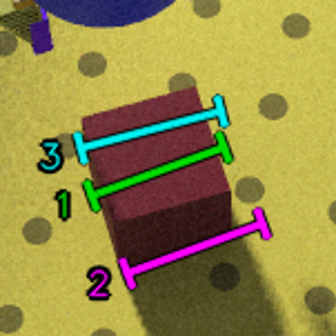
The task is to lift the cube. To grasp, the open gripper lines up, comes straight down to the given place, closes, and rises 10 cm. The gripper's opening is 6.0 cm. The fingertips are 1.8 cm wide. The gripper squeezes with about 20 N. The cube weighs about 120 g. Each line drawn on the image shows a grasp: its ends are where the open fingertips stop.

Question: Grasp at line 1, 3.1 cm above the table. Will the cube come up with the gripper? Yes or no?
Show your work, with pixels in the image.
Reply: Open fingertips: [91, 195] and [223, 147]
Way in: clear.
The fingers overlap it by 2.0 cm from their tips.
Width at the pads: 5.1 cm
Once gripped, the pads press on it about 5° from head-on.
Weight: about 120 g
Center of mass: [157, 178], 0.1 cm horizontally from the middle of where it's gripped
The pads can hold that.
Answer: Yes
